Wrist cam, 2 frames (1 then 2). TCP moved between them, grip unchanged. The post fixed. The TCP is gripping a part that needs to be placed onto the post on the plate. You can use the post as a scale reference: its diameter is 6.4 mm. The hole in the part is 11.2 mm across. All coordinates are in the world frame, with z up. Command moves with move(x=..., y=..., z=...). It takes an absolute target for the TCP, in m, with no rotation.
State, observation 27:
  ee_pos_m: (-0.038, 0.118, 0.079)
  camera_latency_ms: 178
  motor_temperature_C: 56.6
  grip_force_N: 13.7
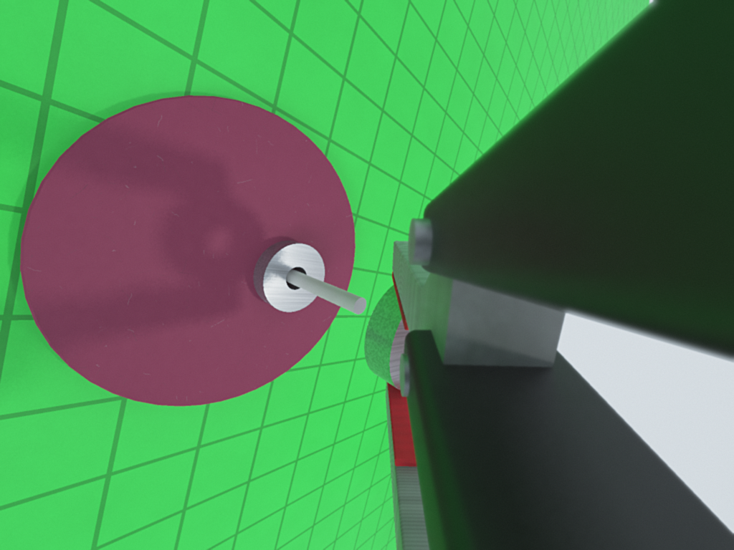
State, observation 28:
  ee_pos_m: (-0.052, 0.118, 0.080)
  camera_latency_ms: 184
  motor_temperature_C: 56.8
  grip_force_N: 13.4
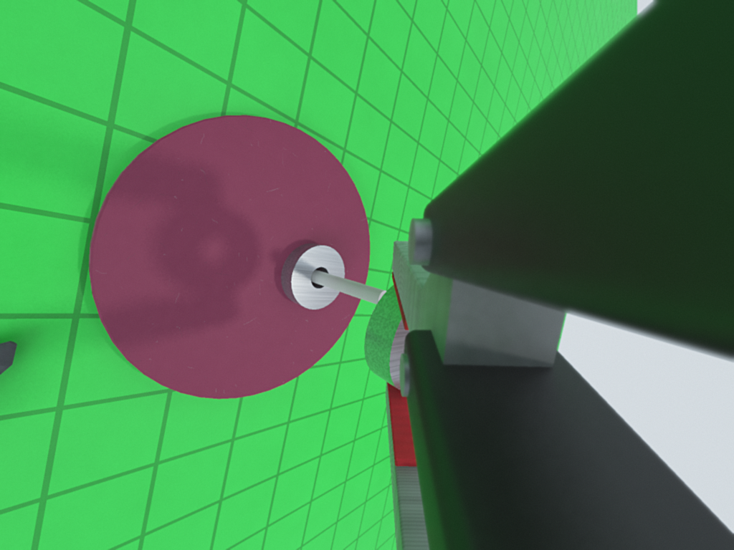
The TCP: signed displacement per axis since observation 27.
(-0.014, 0.000, 0.001)

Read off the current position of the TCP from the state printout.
(-0.052, 0.118, 0.080)
